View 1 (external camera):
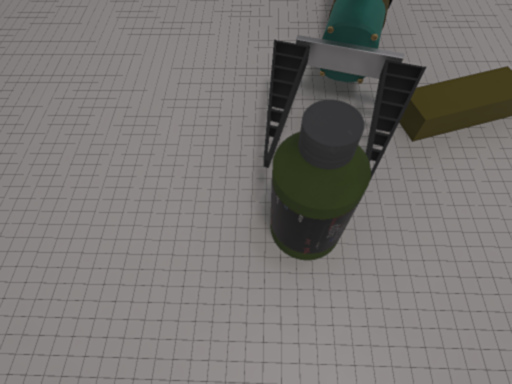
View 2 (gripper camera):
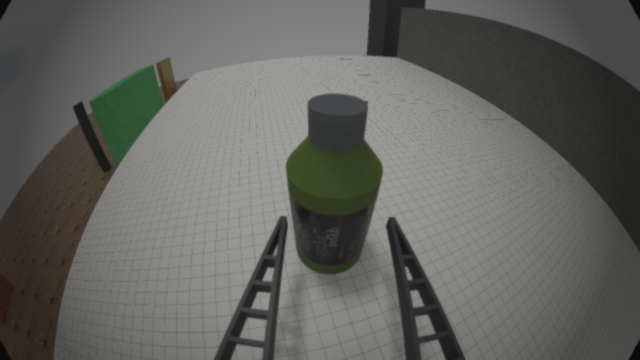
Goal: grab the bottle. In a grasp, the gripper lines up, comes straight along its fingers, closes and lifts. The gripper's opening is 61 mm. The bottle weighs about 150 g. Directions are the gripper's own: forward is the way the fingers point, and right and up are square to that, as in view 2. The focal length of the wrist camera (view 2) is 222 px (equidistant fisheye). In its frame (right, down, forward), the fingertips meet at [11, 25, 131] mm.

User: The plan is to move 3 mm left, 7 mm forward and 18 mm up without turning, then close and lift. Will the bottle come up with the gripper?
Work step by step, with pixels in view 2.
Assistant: Open fingertips: [279, 191] and [386, 192]
Their height above the table: 67 mm
Way in: clear.
The fingers overlap it by 19 mm from their tips.
Width at the pads: 50 mm
Once gripped, the pads press on it about 15° from head-on.
Weight: about 150 g
Center of mass: [332, 204]
The pads can hold that.
Answer: Yes
